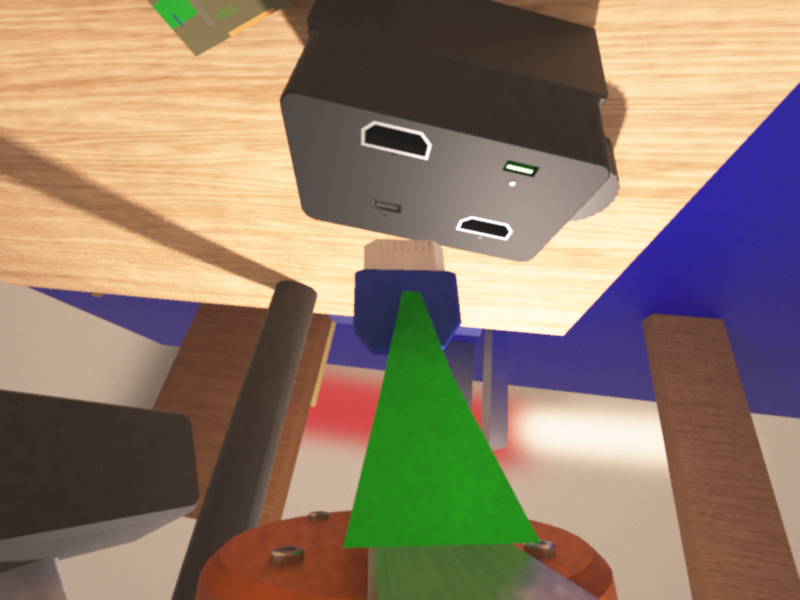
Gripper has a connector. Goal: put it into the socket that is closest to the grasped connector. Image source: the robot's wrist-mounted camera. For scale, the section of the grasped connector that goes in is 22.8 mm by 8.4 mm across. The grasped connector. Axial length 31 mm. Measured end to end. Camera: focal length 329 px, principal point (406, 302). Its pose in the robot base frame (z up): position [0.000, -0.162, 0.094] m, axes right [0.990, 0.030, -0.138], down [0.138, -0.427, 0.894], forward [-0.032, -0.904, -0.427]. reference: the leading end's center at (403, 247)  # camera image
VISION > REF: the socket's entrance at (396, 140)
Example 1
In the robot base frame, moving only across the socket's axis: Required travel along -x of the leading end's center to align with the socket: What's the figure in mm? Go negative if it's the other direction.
+9

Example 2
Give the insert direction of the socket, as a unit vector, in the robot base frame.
[0.00, 0.00, -1.00]

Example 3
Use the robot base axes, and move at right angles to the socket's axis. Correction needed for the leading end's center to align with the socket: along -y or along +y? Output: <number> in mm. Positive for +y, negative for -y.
-2

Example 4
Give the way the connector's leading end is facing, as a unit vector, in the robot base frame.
[-0.18, 0.00, -0.98]

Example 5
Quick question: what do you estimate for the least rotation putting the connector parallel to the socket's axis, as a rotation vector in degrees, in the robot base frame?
[0, -10, 0]

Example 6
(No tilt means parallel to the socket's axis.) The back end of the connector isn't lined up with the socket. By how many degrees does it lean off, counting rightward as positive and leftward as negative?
+10°

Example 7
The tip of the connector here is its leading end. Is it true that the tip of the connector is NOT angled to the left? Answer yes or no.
no

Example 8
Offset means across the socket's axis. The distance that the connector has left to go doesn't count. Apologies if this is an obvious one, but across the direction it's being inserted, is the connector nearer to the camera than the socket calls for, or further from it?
nearer

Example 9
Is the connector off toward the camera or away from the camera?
toward the camera

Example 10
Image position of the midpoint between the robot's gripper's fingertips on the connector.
(406, 308)

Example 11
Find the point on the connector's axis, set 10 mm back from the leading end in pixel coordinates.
(404, 277)

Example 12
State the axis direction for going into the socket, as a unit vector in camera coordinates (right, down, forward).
[0.14, -0.89, 0.43]

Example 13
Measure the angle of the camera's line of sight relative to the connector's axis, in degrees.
56 deg

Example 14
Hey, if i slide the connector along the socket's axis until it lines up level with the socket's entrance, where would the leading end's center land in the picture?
(422, 138)

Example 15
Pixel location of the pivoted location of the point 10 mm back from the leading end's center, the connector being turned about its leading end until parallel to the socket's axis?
(398, 277)
